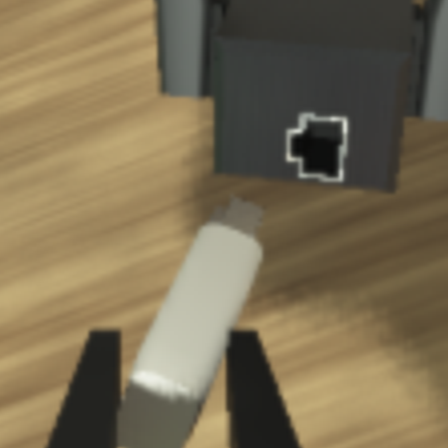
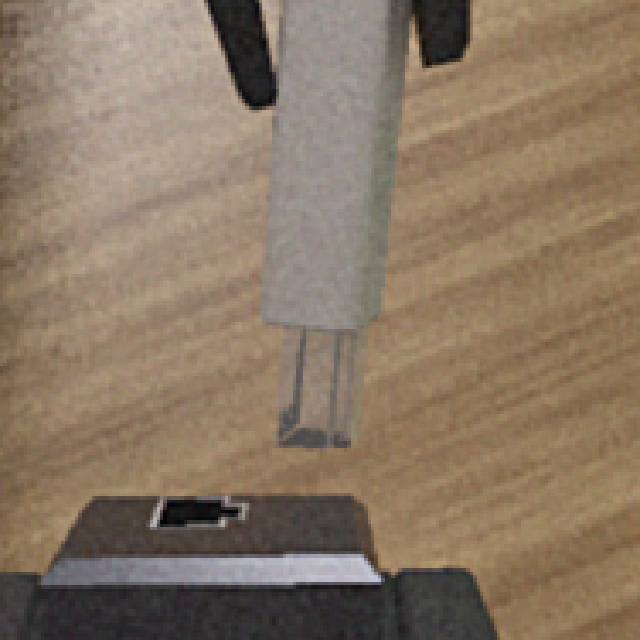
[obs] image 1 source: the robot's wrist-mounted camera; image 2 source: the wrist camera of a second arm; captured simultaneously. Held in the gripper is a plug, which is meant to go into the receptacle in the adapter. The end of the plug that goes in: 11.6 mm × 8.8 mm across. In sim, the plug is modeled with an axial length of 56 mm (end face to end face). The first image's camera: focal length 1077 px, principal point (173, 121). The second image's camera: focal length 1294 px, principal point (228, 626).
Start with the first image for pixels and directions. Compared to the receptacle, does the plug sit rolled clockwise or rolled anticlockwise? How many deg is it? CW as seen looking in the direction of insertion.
Clockwise, 16°
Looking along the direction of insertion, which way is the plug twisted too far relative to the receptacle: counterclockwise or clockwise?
clockwise
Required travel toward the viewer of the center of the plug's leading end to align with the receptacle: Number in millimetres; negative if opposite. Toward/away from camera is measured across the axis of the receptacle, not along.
18
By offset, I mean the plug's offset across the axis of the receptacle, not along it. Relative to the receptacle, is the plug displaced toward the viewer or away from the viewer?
Away from the viewer
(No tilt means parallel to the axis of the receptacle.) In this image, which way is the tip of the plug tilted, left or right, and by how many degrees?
Right, 5 degrees
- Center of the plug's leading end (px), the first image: (240, 225)
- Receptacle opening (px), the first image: (322, 148)
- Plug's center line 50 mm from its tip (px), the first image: (166, 392)
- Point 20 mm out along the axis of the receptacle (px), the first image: (312, 205)
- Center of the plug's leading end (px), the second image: (311, 439)
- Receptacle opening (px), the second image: (191, 512)
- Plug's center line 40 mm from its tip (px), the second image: (340, 99)
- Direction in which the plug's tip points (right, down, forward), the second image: [-0.06, 0.92, 0.38]
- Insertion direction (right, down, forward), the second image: [0.02, 0.94, 0.35]
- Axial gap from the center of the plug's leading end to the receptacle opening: 5 mm
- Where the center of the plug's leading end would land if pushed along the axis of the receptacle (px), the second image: (311, 477)
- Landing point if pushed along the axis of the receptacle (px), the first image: (243, 212)
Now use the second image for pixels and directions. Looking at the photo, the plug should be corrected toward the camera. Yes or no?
Yes
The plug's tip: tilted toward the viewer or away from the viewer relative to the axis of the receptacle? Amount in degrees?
Away, 2°
